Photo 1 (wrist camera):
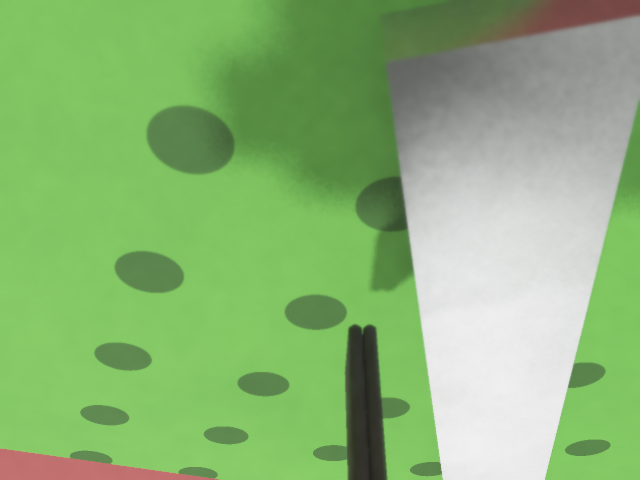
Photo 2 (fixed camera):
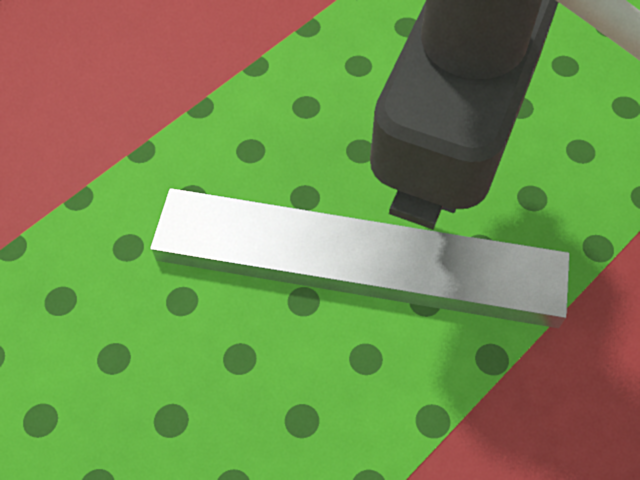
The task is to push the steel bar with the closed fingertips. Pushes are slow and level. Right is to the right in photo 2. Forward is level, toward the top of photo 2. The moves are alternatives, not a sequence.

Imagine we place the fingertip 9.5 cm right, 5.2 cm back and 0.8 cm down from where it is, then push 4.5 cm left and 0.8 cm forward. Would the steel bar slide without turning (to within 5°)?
Yes

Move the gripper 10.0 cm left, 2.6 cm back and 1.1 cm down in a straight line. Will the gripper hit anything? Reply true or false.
true

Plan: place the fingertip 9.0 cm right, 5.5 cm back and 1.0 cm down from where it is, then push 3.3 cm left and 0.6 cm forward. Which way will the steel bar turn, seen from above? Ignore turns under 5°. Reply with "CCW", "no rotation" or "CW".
no rotation

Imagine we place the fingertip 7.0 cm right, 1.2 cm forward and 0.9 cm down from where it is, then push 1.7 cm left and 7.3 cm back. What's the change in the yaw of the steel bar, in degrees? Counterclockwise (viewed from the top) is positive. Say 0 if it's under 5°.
-15

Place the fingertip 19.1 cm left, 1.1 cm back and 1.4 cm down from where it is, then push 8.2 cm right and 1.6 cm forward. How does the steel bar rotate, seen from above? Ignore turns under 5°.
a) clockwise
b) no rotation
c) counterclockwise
a

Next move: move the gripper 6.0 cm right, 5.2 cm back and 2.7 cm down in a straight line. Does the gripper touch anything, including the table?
Yes.
